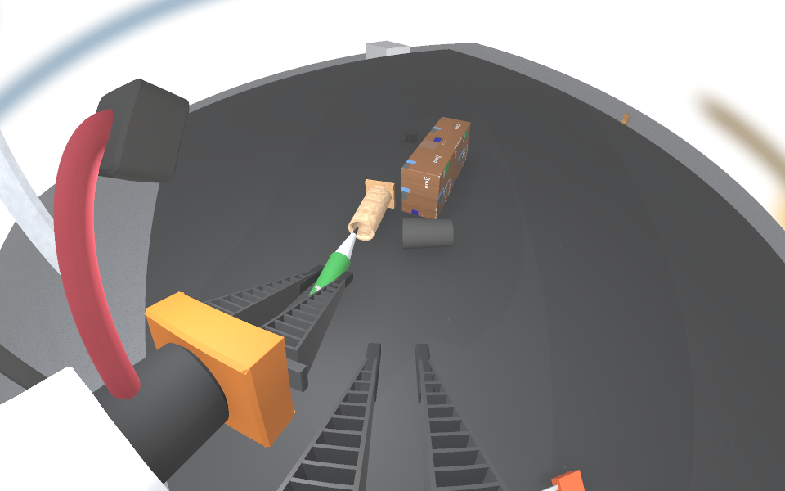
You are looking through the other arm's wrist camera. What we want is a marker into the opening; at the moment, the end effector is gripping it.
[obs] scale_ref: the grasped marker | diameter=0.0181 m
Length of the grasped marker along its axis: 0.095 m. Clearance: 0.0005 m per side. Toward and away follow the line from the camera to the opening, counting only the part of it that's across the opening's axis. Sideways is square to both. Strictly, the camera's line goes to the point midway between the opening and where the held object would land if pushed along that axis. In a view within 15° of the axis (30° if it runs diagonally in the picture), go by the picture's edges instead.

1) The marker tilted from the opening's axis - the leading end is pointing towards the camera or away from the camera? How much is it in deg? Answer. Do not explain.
0°
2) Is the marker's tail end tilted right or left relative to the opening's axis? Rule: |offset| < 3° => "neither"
neither
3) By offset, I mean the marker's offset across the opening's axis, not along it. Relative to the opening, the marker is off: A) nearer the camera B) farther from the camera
A
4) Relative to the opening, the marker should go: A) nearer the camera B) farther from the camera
B
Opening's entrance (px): (360, 230)
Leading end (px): (357, 227)
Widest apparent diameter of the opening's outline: 20 px
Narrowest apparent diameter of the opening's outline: 13 px
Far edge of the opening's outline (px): (357, 236)
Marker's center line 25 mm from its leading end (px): (347, 246)
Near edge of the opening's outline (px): (364, 225)
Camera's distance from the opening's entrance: 28.7 cm
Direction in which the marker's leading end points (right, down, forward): [0.30, -0.71, 0.63]
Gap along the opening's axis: 1.2 mm
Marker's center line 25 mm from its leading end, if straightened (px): (347, 246)
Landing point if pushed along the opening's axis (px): (358, 226)
